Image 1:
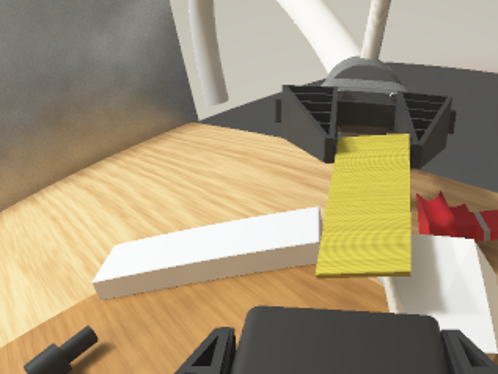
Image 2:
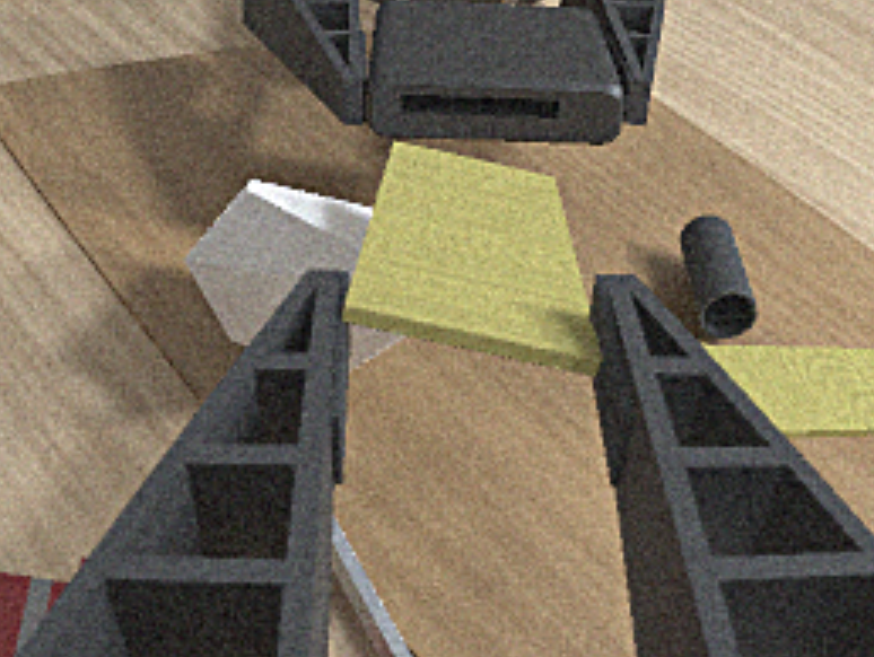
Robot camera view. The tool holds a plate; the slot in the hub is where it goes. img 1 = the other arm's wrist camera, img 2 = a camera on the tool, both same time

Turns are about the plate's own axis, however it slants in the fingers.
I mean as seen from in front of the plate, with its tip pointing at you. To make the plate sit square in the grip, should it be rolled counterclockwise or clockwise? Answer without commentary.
Clockwise
